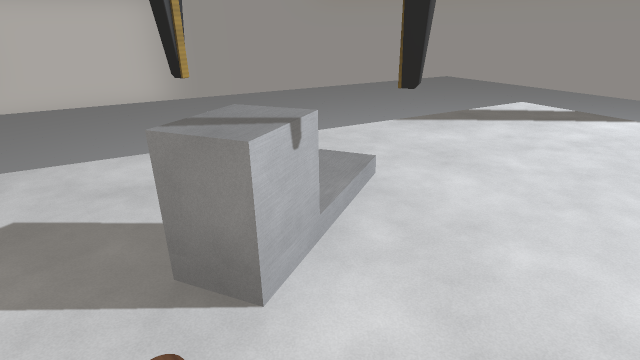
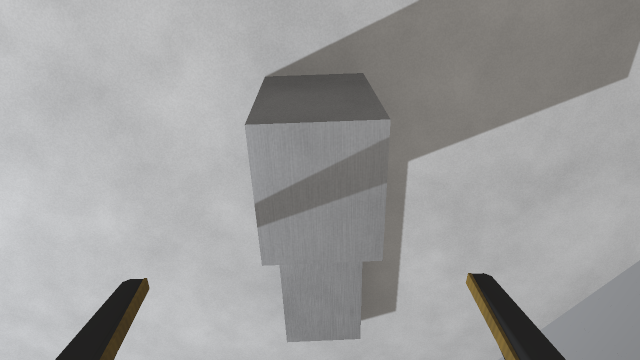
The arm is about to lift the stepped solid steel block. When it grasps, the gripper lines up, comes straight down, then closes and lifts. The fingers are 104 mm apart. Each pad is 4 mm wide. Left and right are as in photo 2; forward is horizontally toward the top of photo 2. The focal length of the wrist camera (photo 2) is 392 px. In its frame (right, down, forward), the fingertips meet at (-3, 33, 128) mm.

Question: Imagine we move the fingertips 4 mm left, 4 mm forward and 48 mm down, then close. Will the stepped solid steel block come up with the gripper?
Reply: Yes.
